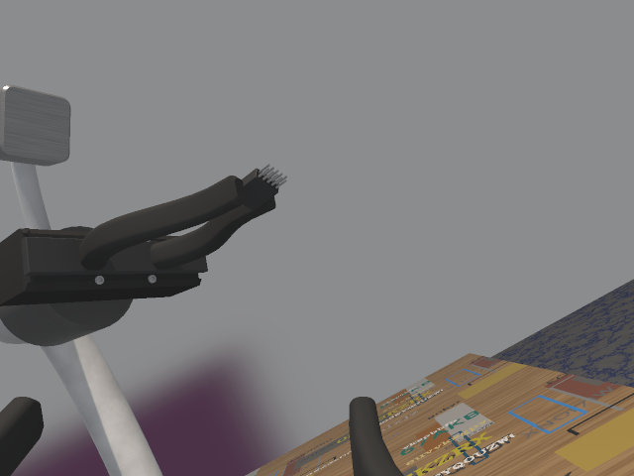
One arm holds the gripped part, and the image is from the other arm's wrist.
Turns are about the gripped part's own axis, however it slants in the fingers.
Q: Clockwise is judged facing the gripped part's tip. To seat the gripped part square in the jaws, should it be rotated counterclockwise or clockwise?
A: Counterclockwise
